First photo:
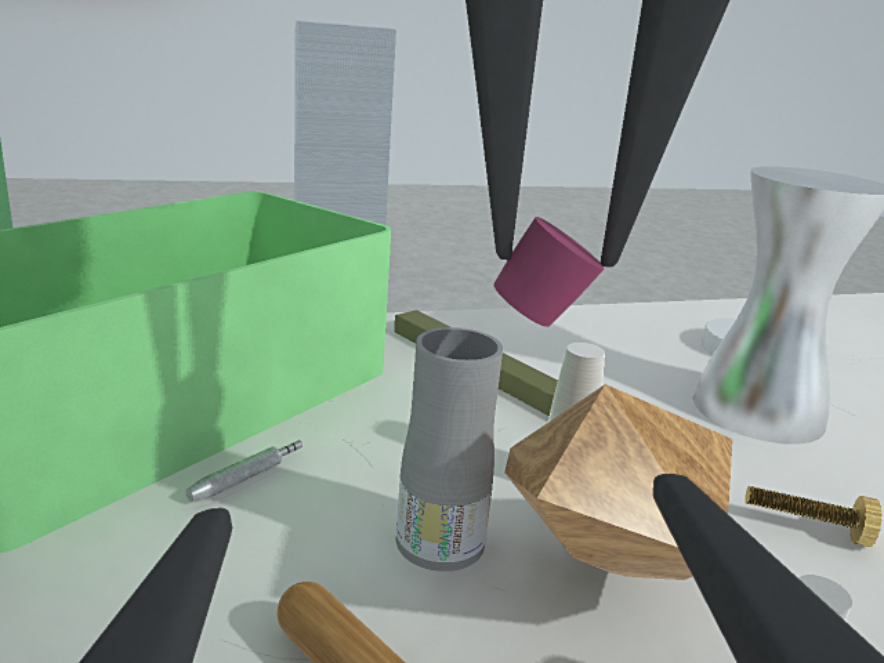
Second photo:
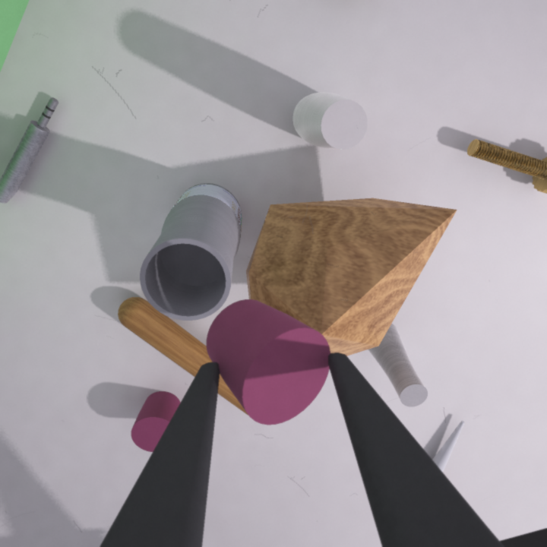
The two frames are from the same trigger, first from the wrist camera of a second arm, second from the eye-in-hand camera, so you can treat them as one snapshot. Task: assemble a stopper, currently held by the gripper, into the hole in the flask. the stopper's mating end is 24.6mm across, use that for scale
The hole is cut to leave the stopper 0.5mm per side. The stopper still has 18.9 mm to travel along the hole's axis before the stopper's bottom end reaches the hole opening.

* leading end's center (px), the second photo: (241, 334)
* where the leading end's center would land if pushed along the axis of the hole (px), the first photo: (514, 359)
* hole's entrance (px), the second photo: (185, 281)
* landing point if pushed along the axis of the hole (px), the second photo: (242, 304)

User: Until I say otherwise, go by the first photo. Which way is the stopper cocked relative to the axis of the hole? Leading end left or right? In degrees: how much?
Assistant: 30° left
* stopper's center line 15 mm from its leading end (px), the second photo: (269, 359)

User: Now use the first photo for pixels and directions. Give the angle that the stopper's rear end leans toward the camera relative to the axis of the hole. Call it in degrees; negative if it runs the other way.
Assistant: -4

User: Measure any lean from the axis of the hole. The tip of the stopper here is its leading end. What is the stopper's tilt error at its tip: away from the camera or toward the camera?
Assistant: The tip is off by 4° toward the camera.
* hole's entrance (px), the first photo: (459, 343)
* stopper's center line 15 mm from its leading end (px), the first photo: (551, 266)
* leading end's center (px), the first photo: (521, 304)

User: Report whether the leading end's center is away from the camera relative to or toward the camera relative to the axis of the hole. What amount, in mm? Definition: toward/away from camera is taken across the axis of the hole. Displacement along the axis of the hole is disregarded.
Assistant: 7 mm toward

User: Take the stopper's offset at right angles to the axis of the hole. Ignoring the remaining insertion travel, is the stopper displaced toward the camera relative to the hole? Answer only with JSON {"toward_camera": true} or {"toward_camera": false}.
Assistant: {"toward_camera": true}
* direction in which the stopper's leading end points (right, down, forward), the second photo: [-0.55, -0.31, 0.78]
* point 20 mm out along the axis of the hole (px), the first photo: (465, 287)

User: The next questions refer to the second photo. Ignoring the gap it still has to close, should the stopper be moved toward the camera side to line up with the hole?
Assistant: Yes
